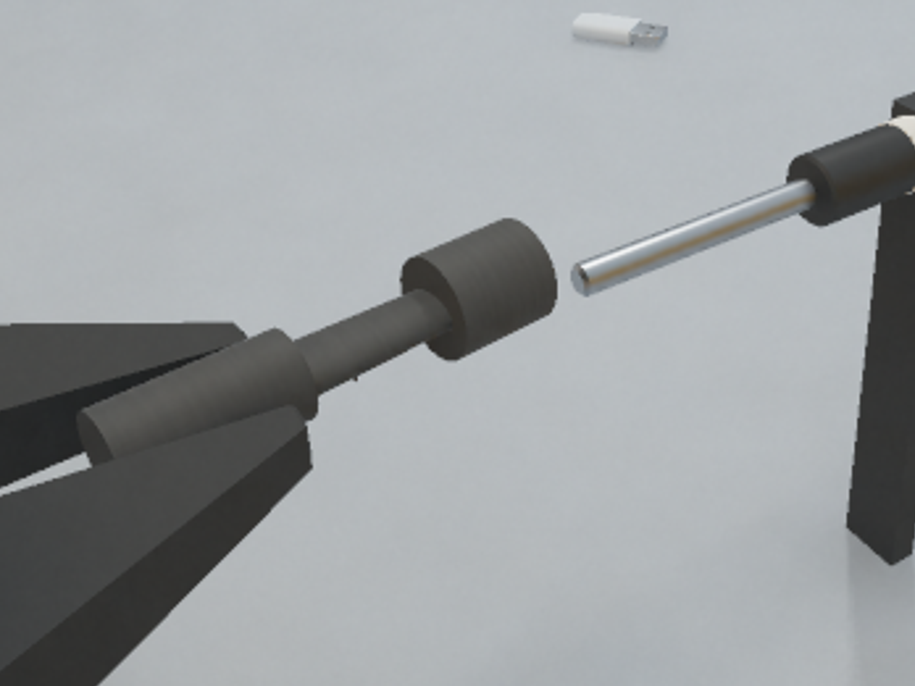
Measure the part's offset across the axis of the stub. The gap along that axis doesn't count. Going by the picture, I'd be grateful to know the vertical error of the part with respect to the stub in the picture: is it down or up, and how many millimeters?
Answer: Up, 4.8 mm
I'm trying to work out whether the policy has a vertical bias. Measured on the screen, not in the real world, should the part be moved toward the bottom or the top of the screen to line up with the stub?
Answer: Bottom
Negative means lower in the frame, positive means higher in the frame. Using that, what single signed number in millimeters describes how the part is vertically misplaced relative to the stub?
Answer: +4.8 mm
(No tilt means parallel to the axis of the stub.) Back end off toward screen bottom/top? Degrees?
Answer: Toward screen bottom, 3.7°
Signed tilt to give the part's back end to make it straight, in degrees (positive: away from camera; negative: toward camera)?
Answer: +8.6°
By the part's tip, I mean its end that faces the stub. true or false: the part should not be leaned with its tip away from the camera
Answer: true
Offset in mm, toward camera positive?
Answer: 2.5 mm
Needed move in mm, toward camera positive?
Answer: -2.5 mm
